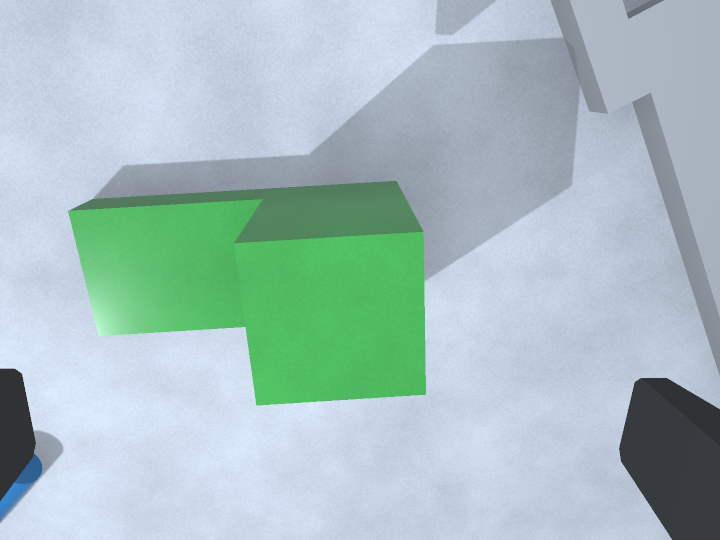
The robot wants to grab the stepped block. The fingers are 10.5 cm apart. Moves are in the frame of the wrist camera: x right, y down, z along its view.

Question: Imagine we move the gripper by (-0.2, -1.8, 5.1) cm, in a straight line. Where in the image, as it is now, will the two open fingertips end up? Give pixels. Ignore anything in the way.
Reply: (140, 291) and (528, 299)

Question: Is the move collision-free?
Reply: Yes

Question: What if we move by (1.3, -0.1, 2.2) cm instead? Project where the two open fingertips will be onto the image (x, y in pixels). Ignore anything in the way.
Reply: (154, 379) and (637, 385)

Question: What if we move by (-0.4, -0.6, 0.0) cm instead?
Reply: (7, 374) and (605, 382)

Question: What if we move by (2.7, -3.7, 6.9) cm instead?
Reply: (259, 227) and (602, 236)

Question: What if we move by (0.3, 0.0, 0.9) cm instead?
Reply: (72, 396) and (617, 403)

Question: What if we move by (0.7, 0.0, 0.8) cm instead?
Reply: (89, 398) and (640, 405)
